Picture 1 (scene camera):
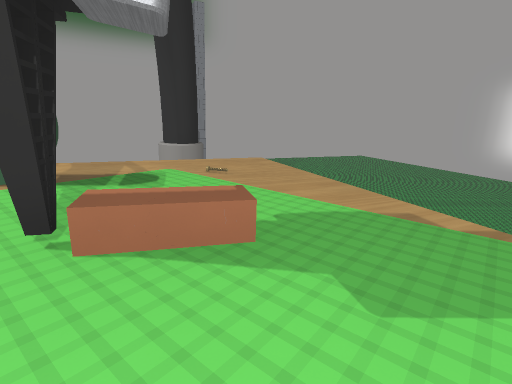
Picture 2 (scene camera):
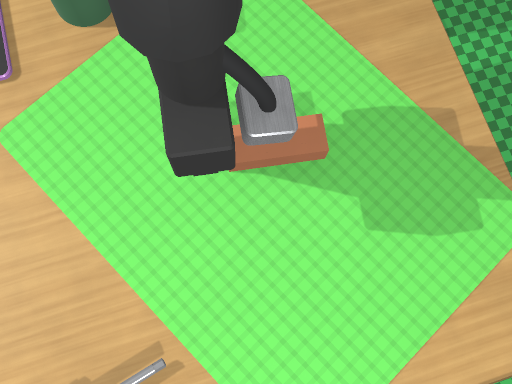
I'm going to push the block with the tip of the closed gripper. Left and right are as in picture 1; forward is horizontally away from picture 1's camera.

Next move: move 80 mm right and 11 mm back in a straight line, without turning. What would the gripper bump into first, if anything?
The block
